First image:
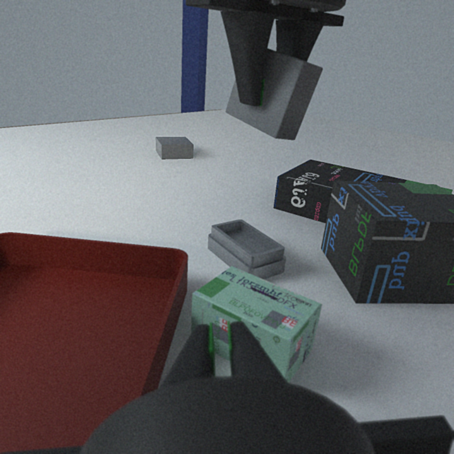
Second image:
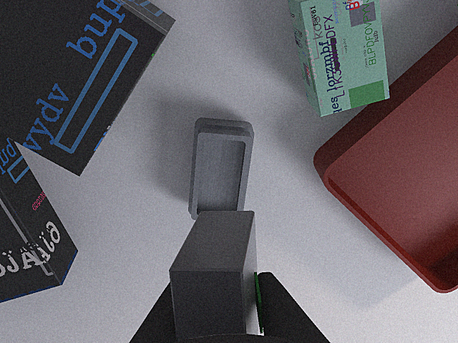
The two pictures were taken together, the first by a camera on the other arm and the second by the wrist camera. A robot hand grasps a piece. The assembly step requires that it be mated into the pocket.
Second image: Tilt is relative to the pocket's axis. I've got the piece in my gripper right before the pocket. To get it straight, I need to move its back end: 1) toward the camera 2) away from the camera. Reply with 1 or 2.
2
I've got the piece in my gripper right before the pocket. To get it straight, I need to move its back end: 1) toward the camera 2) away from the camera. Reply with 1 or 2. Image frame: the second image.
2
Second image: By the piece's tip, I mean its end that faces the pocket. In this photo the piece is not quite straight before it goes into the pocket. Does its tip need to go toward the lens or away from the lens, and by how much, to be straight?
Toward the lens, 10.0°
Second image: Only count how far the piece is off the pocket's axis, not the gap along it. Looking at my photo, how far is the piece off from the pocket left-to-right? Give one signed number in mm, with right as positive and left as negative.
+2.2 mm
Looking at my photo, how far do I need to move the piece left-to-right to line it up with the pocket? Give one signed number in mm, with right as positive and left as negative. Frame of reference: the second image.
-2.2 mm
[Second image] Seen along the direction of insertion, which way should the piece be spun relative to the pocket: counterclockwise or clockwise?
It should be spun clockwise.
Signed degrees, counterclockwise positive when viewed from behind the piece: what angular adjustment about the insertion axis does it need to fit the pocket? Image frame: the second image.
-10.1
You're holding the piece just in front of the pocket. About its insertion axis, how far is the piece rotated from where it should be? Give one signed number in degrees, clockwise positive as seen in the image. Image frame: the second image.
-10.1°
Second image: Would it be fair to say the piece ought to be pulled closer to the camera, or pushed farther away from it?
pushed
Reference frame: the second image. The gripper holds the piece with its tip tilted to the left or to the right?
The tip is tilted to the right.
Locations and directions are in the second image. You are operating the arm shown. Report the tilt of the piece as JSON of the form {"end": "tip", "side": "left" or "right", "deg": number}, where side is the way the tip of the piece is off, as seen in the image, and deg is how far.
{"end": "tip", "side": "right", "deg": 9.5}
